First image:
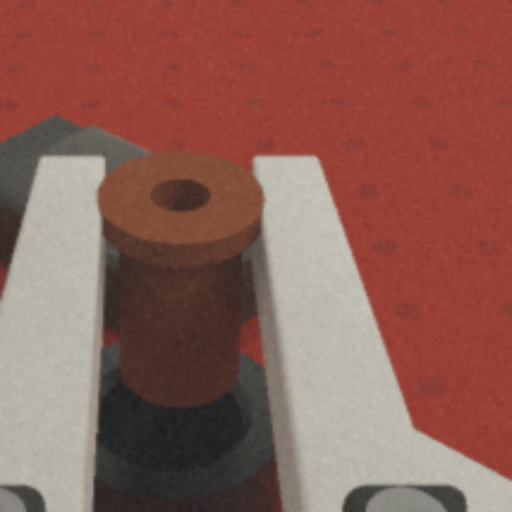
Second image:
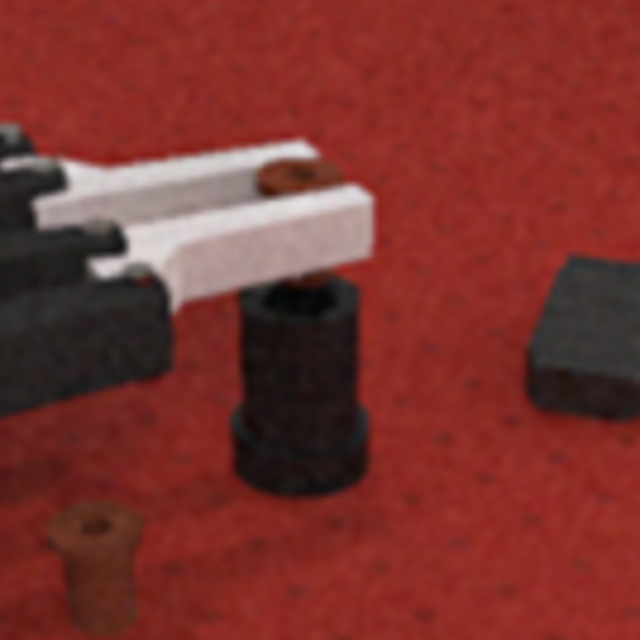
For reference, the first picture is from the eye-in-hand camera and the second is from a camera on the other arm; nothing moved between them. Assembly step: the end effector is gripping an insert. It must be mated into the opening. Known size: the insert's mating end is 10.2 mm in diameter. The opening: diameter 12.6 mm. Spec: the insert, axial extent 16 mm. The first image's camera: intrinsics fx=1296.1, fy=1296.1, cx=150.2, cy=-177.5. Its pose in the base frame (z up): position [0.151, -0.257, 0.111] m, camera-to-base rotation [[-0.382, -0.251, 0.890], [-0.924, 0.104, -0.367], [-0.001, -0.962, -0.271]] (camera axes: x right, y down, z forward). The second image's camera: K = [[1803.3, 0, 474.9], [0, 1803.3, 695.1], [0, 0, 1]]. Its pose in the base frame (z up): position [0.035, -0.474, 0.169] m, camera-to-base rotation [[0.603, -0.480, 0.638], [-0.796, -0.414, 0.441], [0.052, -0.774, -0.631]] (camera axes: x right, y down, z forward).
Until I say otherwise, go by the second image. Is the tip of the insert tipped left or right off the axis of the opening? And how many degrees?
0 degrees
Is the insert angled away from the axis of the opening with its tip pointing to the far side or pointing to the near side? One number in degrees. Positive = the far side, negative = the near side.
0
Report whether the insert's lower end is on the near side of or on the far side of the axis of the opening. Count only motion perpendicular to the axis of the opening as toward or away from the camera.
near side
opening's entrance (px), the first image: [169, 409]
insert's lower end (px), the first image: [179, 365]
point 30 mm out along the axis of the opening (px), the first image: [170, 95]
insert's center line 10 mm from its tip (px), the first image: [180, 263]
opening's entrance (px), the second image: [299, 295]
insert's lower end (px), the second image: [300, 272]
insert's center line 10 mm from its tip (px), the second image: [299, 213]
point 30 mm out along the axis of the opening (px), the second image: [297, 116]
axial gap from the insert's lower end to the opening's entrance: 5 mm
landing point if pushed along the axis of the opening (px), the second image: [300, 297]
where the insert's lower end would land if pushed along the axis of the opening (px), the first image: [179, 410]
